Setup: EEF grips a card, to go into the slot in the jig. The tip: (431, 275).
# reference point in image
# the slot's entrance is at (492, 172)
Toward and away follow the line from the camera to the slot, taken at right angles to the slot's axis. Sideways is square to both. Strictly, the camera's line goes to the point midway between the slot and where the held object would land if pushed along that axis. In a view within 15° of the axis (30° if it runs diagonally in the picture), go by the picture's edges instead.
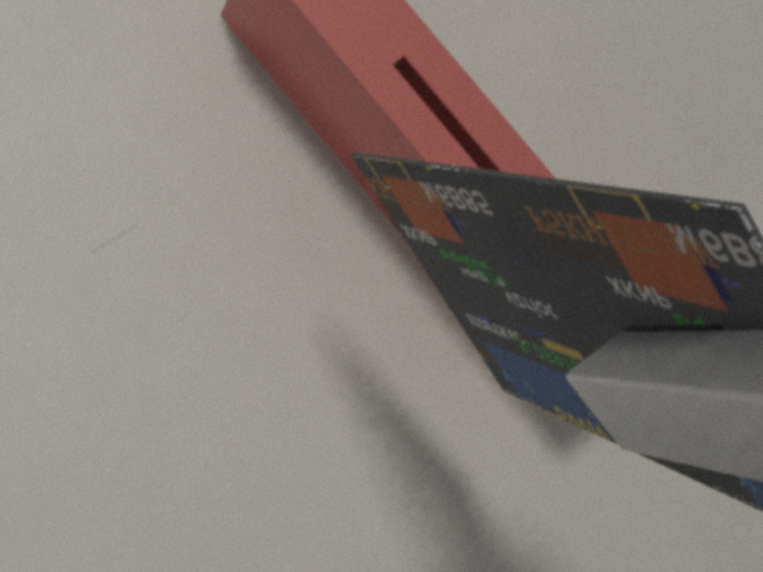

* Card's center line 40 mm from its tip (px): (573, 322)
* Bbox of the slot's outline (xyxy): [393, 55, 595, 291]
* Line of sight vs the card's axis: 30 degrees
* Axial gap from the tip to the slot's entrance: 14.1 mm
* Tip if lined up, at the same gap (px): (523, 155)
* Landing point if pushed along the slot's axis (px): (406, 284)
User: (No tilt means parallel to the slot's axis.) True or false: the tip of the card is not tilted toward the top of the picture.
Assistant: False
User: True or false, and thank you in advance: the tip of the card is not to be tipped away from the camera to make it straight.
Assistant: False
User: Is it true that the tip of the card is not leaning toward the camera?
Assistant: No
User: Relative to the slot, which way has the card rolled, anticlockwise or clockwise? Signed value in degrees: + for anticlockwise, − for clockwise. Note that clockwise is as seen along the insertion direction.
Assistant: 0
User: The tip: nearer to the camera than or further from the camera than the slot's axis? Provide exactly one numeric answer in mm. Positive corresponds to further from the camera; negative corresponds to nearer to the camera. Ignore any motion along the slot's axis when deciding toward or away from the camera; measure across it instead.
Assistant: -23.9
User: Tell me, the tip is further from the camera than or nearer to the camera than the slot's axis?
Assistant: Nearer
